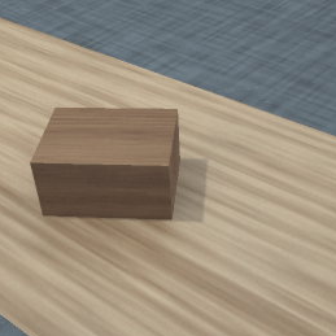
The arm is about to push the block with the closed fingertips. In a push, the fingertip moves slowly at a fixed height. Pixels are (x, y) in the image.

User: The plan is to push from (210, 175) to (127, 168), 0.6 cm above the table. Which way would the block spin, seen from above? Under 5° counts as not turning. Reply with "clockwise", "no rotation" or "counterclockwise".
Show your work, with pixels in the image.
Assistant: In the image, it goes mostly left.
The center of mass is at (111, 161). Projected to the push's height, it's at (113, 178).
The push's line passes above the center of mass.
Pushing left, above the center of mass, turns it counterclockwise.
Answer: counterclockwise
